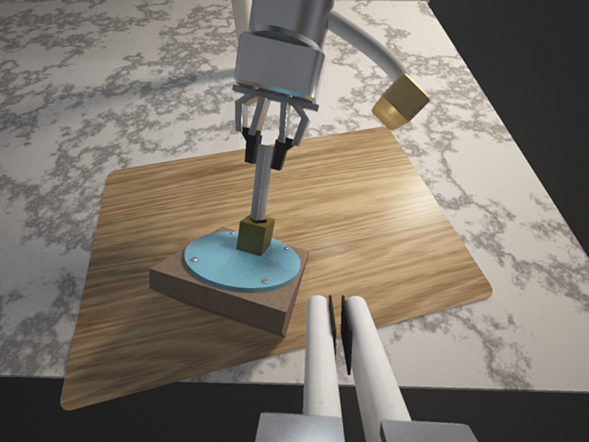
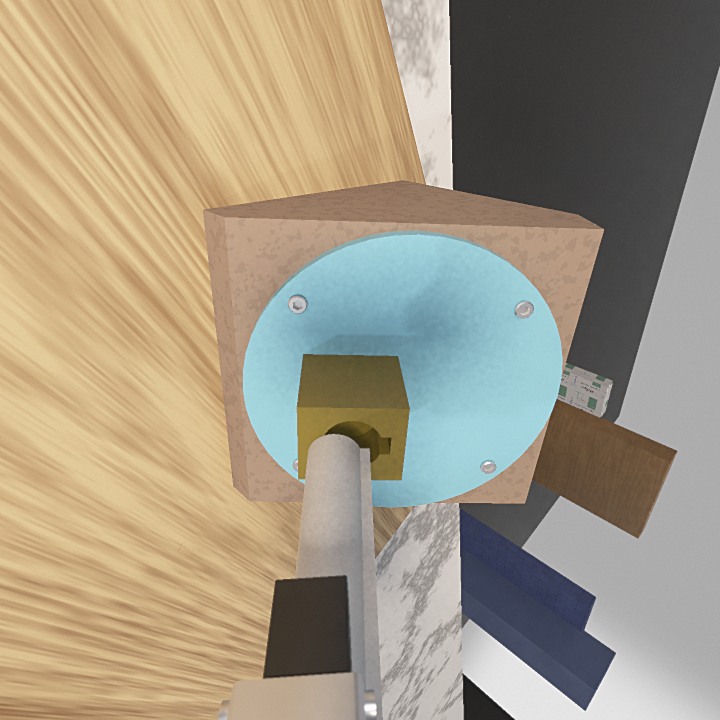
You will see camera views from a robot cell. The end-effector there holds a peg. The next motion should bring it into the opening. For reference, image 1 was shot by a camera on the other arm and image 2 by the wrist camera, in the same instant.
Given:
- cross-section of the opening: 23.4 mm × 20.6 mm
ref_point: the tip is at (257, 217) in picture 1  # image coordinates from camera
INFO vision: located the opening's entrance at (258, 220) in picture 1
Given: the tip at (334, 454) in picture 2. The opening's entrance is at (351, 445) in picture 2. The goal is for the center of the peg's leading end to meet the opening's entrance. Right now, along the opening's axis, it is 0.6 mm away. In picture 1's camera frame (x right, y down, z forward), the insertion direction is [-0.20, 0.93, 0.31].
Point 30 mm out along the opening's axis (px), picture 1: (262, 195)
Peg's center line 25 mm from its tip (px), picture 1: (260, 197)
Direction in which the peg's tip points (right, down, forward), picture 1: [-0.16, 0.95, 0.28]
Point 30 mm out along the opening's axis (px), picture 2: (354, 512)
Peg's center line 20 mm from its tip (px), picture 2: (332, 499)
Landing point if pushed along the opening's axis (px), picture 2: (334, 453)
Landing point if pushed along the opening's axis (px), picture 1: (257, 218)
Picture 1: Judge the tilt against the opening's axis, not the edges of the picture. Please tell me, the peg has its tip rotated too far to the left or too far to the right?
Too far to the right.
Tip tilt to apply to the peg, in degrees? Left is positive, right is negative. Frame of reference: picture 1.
+2°
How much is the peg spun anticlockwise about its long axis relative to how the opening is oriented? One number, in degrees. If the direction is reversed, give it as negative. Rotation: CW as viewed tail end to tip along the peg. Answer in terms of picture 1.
4
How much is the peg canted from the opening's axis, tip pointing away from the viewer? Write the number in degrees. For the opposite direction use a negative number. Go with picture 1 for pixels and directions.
-2
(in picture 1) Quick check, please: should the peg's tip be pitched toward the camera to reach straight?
No
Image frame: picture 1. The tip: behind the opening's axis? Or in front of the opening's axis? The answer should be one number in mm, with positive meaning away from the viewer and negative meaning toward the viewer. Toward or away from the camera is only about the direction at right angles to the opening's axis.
6.5
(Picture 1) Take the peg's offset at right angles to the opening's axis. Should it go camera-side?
Yes.
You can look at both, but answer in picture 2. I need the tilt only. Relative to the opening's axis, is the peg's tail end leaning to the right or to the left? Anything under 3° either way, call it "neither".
neither
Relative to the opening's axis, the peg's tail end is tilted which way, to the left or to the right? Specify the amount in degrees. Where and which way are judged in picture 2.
Left, 1°
